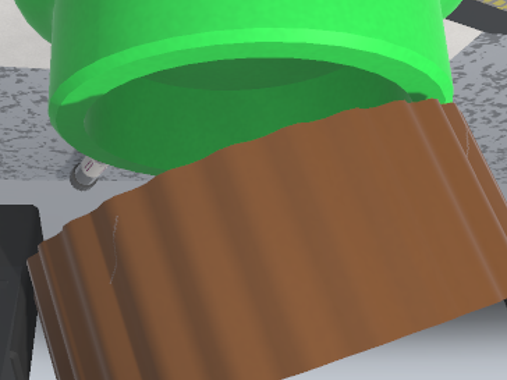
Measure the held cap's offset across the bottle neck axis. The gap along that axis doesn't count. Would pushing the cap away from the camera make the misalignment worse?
Yes

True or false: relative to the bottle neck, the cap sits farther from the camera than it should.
True

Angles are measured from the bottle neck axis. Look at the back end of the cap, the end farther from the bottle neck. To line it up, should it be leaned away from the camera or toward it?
Toward it

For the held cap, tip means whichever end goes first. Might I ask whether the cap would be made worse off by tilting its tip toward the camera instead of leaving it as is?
Yes

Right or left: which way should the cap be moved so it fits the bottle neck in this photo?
right

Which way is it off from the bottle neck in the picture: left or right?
Left

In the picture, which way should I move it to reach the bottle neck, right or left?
right

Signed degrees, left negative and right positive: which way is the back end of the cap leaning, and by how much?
+18°

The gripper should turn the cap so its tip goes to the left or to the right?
So the tip goes to the right.

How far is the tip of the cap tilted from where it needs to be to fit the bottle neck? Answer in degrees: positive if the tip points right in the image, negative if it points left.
-18°
